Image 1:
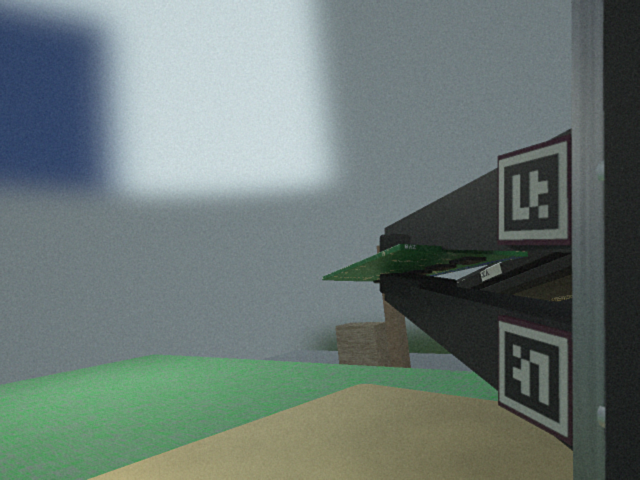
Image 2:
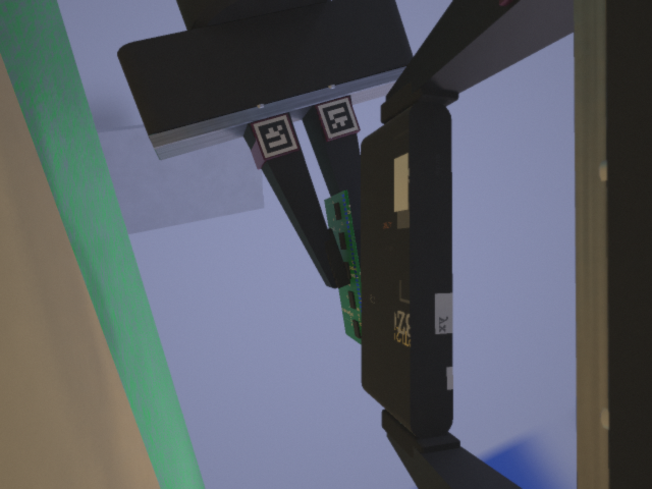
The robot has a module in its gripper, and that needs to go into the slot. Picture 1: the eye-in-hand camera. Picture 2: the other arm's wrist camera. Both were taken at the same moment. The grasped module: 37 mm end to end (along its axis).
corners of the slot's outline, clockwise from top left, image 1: [464, 290], [613, 228], [616, 235], [465, 295]

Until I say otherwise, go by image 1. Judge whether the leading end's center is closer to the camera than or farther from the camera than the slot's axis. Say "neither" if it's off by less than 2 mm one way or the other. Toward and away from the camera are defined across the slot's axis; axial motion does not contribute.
farther

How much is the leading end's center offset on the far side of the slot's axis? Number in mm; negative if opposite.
7.8

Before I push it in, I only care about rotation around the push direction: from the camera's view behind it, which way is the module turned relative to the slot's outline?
Clockwise

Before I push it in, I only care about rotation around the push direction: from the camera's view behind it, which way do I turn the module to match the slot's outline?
Counterclockwise
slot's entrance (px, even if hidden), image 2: [374, 255]
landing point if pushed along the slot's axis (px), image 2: [380, 274]
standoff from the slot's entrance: 23.0 mm
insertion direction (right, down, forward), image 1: [0.96, 0.01, 0.27]
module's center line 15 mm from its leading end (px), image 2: [348, 269]
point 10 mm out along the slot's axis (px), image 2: [365, 254]
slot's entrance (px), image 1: [523, 269]
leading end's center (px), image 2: [358, 271]
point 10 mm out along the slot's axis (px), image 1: [498, 269]
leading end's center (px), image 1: [452, 270]
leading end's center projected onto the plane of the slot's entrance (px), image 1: [507, 269]

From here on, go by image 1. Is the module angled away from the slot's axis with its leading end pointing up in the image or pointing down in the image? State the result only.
down

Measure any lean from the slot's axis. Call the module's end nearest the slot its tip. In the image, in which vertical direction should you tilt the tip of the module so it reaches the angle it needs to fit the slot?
Up

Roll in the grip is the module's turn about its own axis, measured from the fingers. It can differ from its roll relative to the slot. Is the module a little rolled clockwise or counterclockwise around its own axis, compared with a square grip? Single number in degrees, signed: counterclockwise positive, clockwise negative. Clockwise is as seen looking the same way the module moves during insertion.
11

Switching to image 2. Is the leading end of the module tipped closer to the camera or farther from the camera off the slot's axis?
closer

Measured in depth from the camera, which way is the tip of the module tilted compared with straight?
Toward the camera
